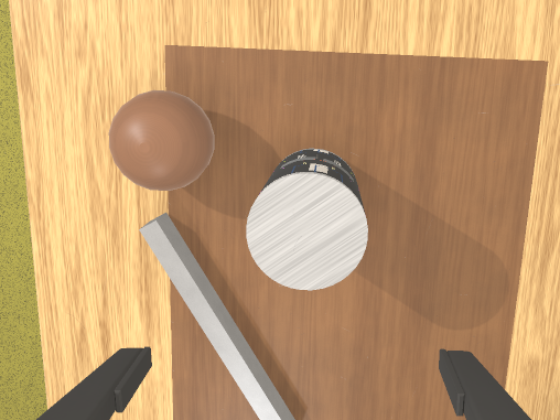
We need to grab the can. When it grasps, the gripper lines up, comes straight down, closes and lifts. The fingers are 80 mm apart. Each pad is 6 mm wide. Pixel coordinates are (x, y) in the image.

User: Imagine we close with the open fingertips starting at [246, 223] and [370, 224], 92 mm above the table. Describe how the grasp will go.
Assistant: It's held firmly, and lifts cleanly.
